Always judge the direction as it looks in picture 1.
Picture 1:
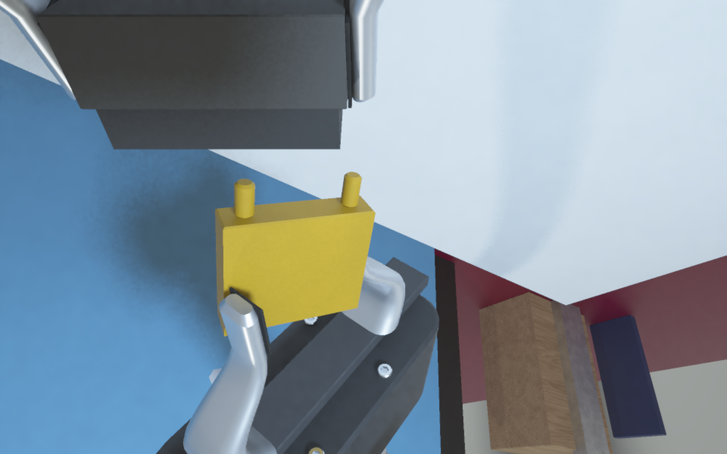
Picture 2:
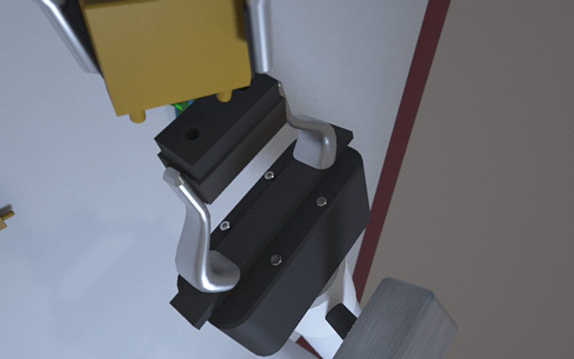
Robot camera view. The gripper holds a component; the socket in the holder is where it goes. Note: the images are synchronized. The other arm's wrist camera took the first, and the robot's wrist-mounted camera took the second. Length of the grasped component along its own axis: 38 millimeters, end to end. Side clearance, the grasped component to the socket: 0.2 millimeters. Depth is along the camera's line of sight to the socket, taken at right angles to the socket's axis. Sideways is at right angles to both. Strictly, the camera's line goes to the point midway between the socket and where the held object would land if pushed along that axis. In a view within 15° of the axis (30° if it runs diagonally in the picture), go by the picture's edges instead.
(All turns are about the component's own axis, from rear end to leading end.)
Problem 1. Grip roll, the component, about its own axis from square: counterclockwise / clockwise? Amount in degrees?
28° clockwise
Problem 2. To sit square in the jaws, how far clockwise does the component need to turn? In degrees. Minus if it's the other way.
-28
